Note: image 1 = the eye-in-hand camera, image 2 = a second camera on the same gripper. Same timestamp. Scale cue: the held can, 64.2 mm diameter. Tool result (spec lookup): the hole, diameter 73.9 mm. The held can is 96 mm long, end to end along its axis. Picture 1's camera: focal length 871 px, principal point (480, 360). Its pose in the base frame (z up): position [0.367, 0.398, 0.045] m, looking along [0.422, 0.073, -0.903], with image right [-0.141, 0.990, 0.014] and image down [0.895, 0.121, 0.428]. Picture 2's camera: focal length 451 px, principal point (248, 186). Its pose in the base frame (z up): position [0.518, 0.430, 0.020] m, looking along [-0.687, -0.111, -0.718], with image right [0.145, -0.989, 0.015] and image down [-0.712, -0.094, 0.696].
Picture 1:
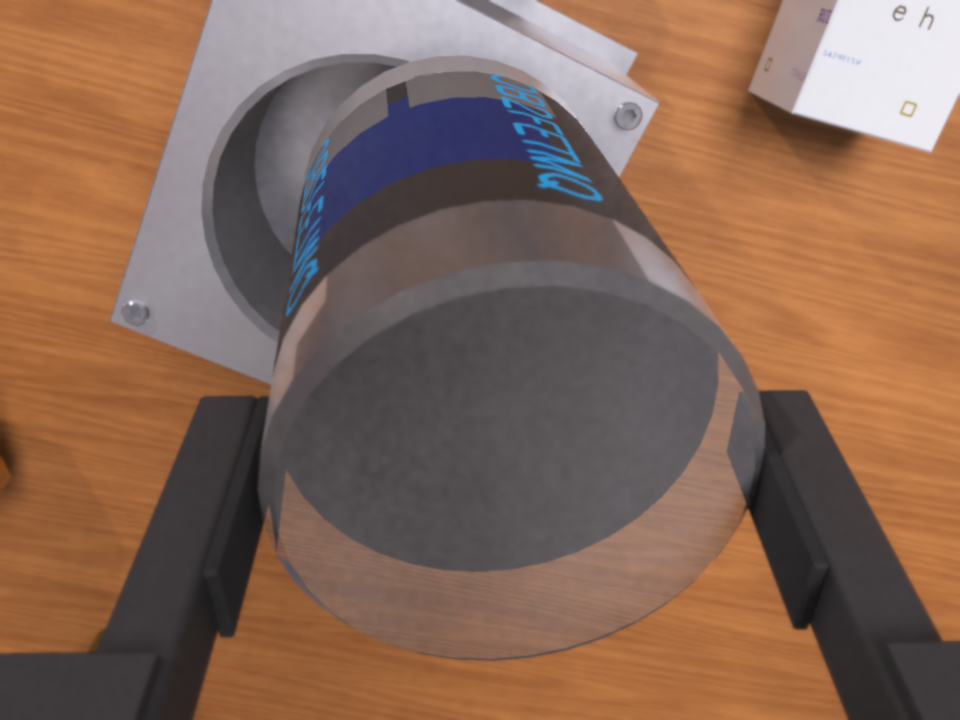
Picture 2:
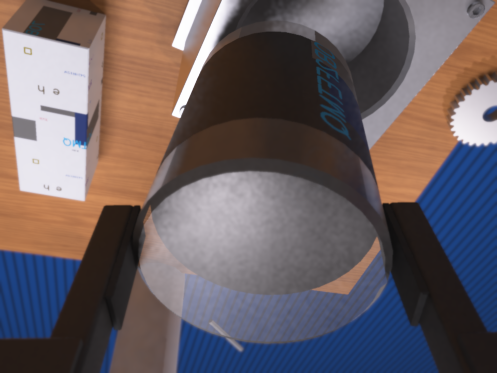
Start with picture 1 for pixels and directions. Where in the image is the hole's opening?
(367, 226)
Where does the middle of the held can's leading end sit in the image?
(453, 205)
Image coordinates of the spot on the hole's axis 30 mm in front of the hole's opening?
(352, 268)
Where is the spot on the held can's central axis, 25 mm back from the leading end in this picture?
(464, 254)
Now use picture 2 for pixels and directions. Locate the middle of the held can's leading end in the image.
(274, 97)
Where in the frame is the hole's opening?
(321, 59)
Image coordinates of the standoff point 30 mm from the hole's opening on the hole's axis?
(332, 98)
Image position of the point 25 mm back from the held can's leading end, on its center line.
(271, 127)
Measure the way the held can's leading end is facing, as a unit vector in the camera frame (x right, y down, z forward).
[0.08, -0.60, 0.79]
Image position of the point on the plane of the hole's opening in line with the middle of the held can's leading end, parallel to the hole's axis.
(272, 78)
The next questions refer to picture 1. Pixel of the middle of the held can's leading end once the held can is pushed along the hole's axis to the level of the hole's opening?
(453, 188)
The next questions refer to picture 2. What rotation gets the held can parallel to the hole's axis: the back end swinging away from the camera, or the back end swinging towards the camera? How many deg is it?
8° away
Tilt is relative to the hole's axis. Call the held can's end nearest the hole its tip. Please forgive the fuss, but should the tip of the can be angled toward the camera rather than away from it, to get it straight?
Yes
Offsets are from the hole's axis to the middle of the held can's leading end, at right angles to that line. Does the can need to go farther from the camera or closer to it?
Closer to the camera, by 4.0 mm.
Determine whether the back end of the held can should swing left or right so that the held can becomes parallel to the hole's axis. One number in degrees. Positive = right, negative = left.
4
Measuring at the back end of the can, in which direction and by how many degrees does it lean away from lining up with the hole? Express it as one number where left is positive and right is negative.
+4°
